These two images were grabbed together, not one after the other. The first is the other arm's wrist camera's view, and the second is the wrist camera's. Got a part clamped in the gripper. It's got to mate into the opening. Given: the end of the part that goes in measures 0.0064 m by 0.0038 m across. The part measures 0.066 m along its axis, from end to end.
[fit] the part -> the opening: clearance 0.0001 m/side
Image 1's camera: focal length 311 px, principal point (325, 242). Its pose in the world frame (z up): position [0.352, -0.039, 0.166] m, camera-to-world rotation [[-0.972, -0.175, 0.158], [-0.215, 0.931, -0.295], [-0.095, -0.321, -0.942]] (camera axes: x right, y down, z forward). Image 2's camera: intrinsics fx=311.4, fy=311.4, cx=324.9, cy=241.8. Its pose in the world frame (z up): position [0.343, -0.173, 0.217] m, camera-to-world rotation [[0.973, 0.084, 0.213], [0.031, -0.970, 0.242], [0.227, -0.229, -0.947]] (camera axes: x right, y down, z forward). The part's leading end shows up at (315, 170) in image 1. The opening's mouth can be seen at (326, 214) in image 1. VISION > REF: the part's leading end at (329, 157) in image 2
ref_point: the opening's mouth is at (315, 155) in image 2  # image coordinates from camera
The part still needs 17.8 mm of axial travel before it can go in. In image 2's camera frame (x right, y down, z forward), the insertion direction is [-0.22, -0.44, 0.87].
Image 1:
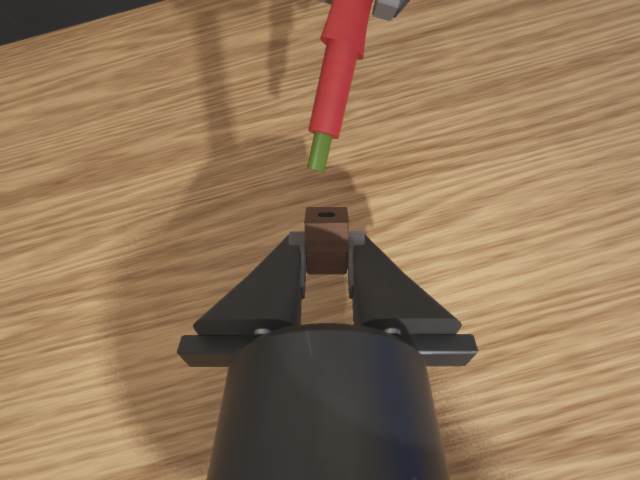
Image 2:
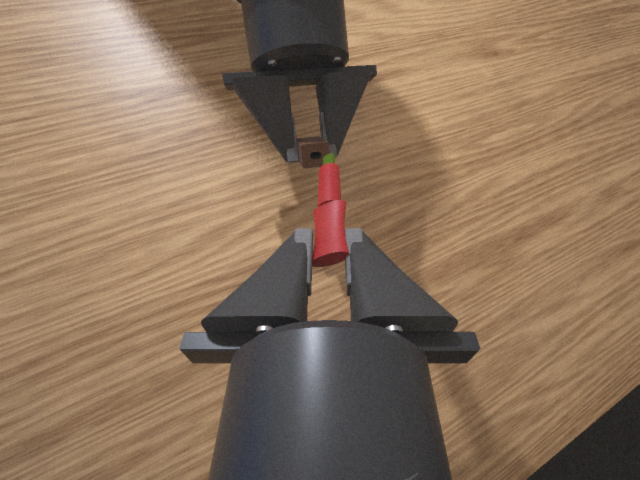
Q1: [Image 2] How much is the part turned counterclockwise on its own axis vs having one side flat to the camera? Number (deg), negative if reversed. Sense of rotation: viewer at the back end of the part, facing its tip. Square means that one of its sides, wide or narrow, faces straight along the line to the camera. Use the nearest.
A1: 27
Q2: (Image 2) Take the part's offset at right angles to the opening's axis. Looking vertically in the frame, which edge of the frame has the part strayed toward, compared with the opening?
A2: The top edge
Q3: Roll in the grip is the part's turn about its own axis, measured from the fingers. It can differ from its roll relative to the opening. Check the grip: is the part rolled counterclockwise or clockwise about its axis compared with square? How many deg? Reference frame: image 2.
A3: counterclockwise, 27°
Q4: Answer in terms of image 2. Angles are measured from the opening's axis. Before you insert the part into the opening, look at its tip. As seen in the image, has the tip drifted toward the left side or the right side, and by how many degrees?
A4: The right side, 12 degrees
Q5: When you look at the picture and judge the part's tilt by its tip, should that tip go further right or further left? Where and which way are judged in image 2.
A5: The tip should go further left.
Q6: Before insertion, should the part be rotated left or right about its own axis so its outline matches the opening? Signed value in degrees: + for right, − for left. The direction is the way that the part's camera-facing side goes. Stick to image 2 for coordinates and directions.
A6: 27
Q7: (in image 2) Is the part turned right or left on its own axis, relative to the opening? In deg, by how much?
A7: left, 27°
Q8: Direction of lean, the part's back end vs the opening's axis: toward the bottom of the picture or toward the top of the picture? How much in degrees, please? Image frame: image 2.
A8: down, 22°
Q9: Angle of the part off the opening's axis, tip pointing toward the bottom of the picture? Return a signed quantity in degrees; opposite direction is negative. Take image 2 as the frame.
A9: -22
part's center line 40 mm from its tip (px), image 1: (343, 43)
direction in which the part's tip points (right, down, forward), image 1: [-0.23, 0.96, 0.16]
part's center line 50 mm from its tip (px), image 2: (329, 228)
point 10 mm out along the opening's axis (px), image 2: (319, 159)
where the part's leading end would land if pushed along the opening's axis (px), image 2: (321, 150)
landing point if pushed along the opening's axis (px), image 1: (316, 217)
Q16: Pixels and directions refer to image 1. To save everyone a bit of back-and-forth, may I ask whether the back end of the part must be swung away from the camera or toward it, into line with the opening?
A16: Toward
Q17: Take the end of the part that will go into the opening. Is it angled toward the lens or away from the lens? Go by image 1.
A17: Toward the lens
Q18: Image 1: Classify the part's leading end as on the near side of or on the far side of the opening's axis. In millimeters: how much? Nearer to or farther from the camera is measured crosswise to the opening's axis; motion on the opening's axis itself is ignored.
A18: near side, 2.2 mm
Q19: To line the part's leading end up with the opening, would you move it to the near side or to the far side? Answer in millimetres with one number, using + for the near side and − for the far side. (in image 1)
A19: -2.2
